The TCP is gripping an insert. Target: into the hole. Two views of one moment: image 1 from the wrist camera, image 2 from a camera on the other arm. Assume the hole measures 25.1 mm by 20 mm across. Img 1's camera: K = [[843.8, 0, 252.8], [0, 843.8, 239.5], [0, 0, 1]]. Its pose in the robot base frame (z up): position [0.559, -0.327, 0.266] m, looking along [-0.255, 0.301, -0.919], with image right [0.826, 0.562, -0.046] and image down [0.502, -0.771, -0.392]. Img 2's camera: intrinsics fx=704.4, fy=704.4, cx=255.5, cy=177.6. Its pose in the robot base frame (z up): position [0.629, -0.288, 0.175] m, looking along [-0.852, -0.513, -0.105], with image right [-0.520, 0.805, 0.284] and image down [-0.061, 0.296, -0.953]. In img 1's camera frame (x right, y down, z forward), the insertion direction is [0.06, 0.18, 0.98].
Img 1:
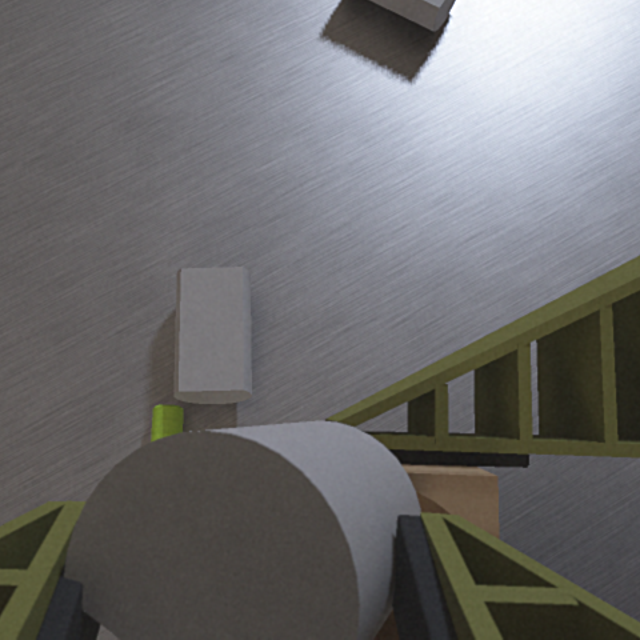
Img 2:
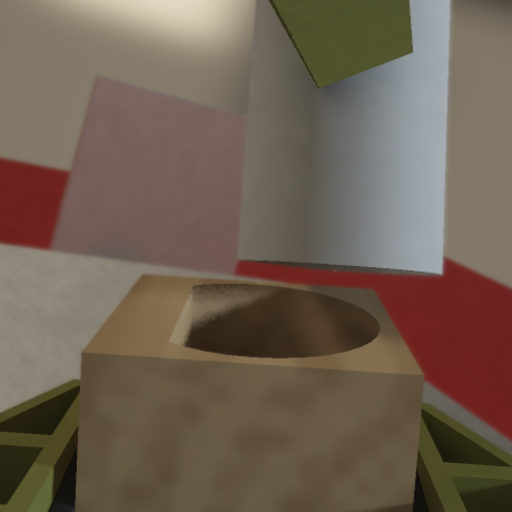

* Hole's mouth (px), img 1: x=381, y=592
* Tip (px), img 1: x=321, y=522
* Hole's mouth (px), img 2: x=255, y=314
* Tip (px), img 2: x=332, y=267
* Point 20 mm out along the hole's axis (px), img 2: x=268, y=118
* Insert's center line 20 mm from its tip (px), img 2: x=341, y=94
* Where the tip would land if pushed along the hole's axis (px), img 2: x=330, y=300
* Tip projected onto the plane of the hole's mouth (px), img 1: x=320, y=518
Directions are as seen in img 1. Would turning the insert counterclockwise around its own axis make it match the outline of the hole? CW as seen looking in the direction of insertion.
Yes
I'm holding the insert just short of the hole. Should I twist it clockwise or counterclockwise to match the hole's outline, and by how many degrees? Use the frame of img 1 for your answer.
Counterclockwise, 29 degrees.
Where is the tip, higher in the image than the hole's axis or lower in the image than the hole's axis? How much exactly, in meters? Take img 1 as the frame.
Higher, 0.009 m
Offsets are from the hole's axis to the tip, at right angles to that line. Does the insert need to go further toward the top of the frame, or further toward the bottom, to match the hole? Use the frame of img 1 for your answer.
Further toward the bottom
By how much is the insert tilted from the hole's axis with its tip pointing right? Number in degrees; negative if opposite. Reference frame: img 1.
14
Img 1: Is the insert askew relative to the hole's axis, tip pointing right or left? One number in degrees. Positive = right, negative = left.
14
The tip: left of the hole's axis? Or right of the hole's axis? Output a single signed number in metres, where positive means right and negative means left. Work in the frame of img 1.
-0.007
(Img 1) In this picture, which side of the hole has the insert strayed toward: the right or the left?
It has strayed toward the left.
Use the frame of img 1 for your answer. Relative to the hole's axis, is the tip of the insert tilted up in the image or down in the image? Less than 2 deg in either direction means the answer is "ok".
ok
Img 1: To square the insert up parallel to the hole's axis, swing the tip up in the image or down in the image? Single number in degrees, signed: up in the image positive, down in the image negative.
1
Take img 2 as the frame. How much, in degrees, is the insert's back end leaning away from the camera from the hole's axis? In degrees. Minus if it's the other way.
14
